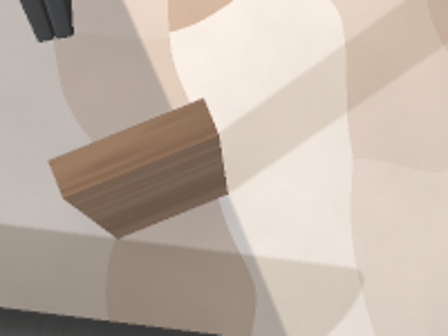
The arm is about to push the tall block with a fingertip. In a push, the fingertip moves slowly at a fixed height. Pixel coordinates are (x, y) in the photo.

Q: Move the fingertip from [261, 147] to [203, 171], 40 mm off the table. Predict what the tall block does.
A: It slides along with almost no turn.
